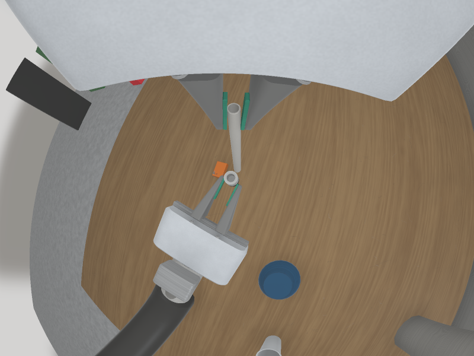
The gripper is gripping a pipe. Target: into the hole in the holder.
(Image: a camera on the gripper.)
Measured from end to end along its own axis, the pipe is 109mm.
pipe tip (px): [237, 169]
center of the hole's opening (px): [230, 177]
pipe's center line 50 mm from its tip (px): [236, 151]
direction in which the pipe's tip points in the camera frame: [0.02, 0.24, 0.97]

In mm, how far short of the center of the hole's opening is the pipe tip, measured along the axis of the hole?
Unclear from nearly end-on: probably 0 to 13 mm. A look from the side would settle it.
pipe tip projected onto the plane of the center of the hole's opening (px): [237, 169]

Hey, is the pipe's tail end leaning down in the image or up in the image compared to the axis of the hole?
up

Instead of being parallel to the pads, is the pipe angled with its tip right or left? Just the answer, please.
right

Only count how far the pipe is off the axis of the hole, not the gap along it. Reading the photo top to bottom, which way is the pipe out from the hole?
Toward the top

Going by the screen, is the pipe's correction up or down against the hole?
The correction is down on the screen.
